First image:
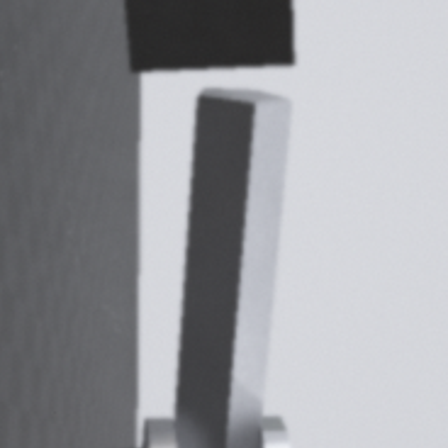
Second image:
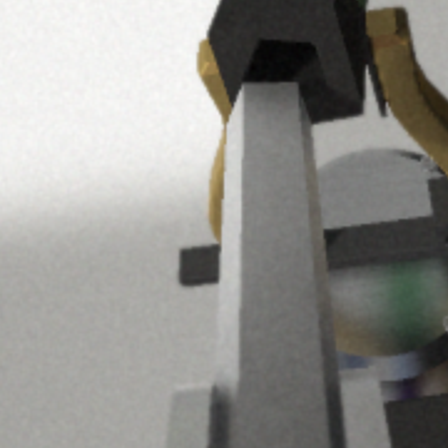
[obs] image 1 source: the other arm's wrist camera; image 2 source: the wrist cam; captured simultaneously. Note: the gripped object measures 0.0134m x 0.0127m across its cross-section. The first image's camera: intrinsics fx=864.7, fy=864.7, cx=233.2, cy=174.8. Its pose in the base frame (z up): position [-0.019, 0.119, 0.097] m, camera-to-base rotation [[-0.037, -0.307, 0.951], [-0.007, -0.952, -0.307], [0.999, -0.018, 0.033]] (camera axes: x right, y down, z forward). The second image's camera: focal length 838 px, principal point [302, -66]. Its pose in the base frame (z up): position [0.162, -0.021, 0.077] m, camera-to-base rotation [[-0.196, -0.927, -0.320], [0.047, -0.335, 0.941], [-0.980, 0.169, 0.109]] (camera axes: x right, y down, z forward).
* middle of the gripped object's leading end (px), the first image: [240, 94]
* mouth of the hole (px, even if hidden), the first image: [216, 57]
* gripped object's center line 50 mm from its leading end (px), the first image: [213, 428]
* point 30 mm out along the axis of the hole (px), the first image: [227, 259]
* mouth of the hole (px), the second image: [286, 74]
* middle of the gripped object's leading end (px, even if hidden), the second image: [269, 112]
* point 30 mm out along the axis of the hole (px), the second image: [262, 196]
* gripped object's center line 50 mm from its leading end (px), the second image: [279, 397]
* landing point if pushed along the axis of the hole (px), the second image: [272, 96]
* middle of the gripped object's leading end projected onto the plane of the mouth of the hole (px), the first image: [239, 60]
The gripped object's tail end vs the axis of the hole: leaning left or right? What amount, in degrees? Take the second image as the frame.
right, 8°
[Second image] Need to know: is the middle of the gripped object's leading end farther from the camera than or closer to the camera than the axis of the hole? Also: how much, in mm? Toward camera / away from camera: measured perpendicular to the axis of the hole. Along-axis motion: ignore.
farther, 4.4 mm
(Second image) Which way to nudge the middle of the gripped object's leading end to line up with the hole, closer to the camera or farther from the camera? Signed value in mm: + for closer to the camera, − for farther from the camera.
+4.4
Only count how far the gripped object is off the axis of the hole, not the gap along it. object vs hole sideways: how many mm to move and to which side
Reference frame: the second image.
1.4 mm, right
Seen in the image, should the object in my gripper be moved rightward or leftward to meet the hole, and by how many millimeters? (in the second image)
Rightward, 1.4 mm
